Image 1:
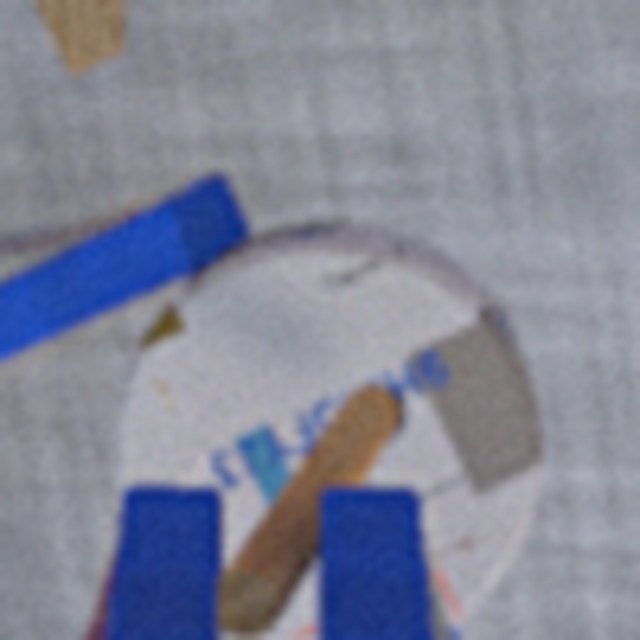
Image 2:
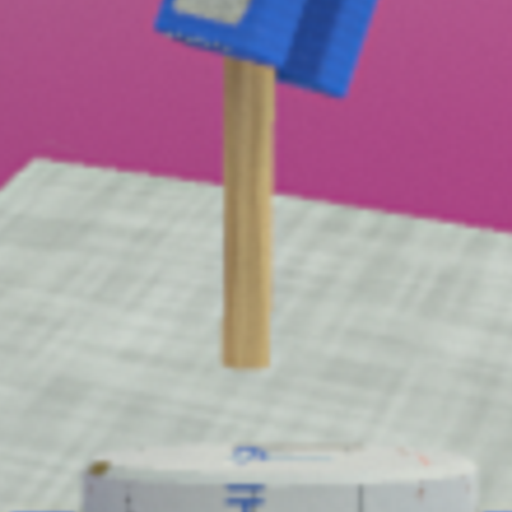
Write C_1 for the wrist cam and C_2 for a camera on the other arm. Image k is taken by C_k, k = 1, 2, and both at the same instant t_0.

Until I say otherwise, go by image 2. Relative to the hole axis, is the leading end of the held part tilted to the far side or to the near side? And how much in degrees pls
Far side, 11 deg
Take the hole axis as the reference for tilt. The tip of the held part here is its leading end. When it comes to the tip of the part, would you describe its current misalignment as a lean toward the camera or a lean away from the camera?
Away
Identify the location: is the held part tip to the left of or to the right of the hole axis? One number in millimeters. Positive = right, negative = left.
-2.1
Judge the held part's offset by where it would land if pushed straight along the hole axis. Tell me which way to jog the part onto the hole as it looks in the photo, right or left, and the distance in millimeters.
Right, 2.1 millimeters
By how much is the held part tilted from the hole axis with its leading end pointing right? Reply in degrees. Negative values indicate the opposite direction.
-1
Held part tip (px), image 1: (372, 413)
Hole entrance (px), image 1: (376, 414)
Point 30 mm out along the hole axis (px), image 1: (366, 485)
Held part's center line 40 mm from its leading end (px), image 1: (274, 561)
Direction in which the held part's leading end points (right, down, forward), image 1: [0.27, -0.31, 0.91]
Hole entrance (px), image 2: (264, 451)
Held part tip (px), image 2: (246, 364)
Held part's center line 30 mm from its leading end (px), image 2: (248, 108)
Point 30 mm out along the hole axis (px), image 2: (264, 195)
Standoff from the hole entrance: 10.2 mm
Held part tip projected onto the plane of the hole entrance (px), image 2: (246, 451)
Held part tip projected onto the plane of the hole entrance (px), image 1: (375, 392)
